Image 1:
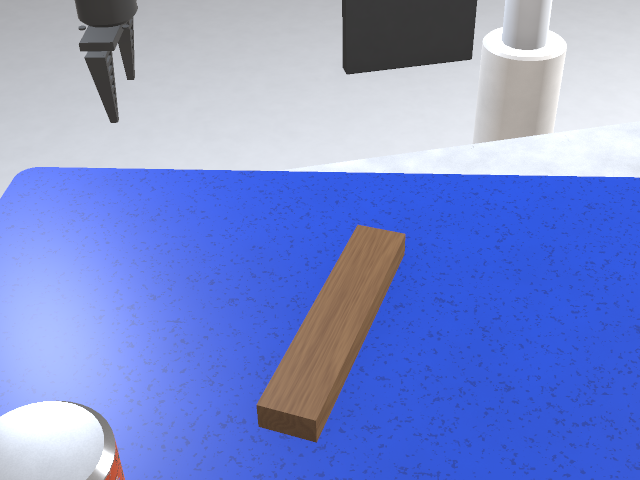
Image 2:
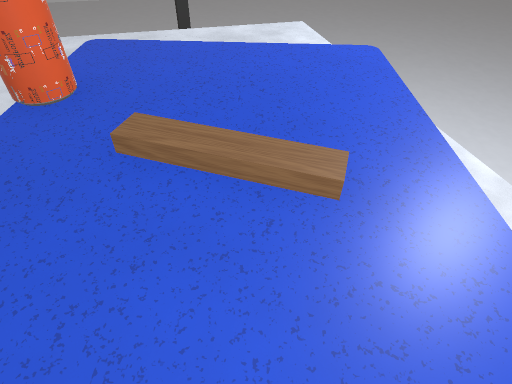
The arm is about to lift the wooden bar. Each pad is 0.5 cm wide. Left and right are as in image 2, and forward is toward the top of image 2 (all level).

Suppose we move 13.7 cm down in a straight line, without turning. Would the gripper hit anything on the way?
Yes.
